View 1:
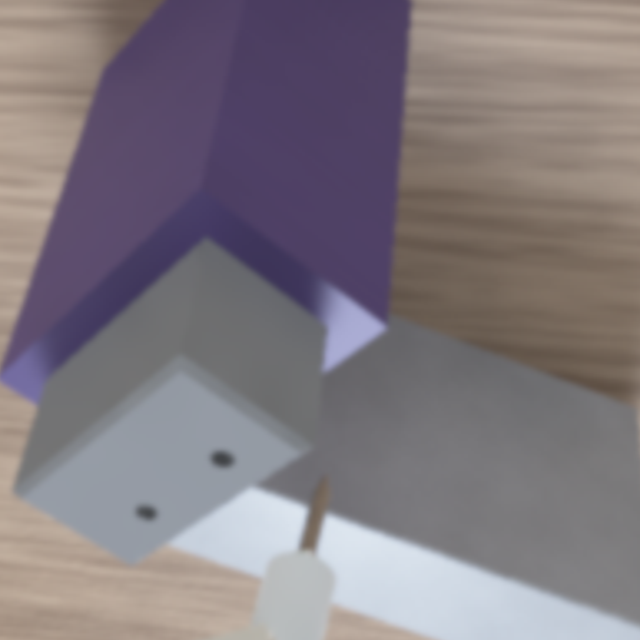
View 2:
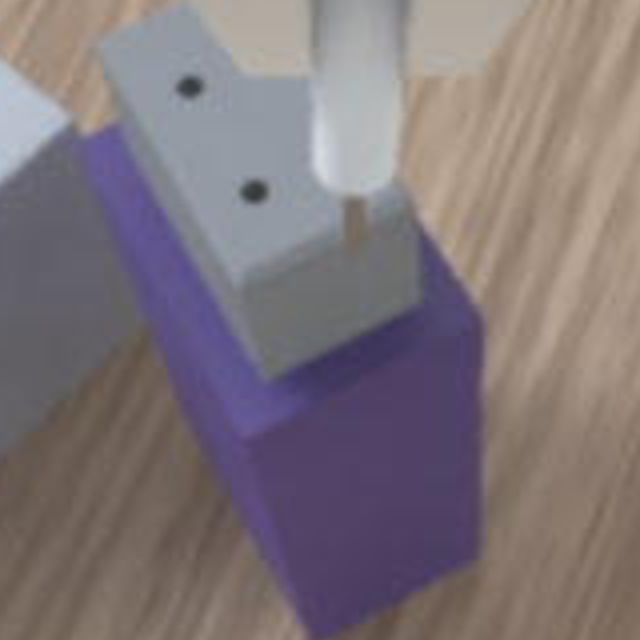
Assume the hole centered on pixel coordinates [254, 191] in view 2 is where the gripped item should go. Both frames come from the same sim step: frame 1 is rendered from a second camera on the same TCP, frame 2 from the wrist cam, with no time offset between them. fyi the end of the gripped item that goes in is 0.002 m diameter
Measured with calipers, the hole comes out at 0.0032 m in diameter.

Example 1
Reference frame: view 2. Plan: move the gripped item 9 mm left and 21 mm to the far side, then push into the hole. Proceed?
Not yet. Tilt the gripped item's tail end 5 deg left and 3 deg to the near side, pivoting on its tip. Then make that move, and slide it straight in.
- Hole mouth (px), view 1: [222, 459]
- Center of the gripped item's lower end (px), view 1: [325, 475]
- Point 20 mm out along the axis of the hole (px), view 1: [200, 584]
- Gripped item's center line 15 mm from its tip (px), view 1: [299, 579]
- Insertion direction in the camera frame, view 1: [0.19, -0.75, 0.63]
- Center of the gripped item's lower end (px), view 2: [352, 259]
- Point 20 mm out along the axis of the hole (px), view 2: [228, 77]
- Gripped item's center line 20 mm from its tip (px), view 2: [356, 119]
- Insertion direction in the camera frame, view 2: [0.07, 0.37, 0.93]
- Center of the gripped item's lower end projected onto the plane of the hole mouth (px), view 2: [364, 343]
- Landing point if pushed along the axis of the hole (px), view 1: [337, 365]
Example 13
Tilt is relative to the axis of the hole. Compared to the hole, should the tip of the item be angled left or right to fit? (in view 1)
Left.
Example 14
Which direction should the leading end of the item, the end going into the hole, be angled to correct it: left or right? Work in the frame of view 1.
left
